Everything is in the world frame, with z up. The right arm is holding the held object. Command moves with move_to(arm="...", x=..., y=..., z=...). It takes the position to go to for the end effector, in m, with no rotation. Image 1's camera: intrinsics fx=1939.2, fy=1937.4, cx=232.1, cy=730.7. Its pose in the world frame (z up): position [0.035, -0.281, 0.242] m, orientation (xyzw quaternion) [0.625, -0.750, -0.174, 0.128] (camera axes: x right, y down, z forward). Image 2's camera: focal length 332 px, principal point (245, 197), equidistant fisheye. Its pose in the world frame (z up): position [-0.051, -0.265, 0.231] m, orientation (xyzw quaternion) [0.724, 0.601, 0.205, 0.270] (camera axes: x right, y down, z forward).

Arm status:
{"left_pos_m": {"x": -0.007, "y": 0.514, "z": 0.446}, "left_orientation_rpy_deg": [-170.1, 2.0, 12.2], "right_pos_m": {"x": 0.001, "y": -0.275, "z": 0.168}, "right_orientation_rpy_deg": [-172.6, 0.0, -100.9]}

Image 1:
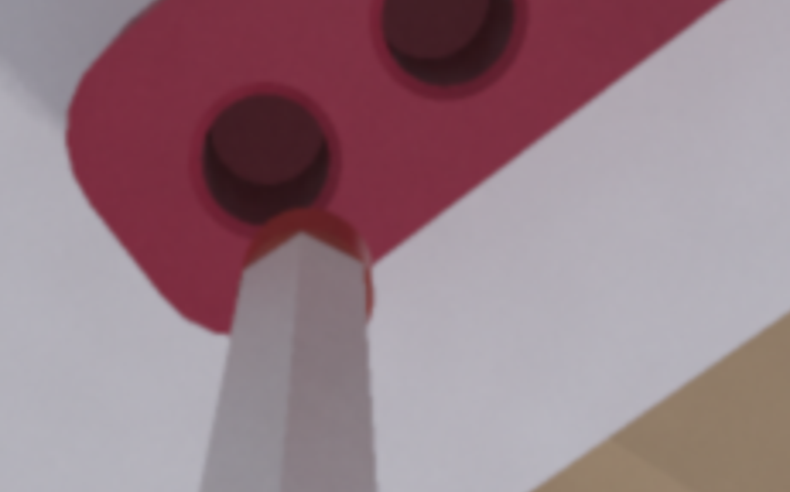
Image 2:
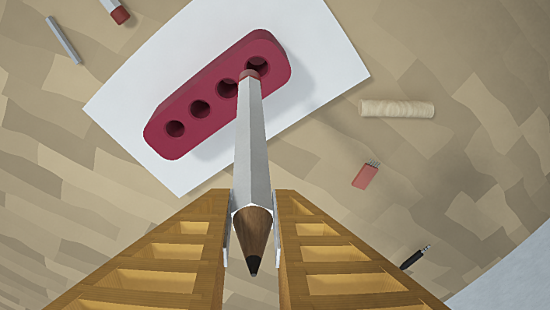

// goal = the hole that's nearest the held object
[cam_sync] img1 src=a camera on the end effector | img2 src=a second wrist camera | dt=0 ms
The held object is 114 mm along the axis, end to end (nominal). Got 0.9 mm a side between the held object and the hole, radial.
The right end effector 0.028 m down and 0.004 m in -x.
move_to(arm="right", x=-0.003, y=-0.275, z=0.140)
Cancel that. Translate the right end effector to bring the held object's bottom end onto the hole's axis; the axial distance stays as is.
move_to(arm="right", x=0.006, y=-0.272, z=0.168)
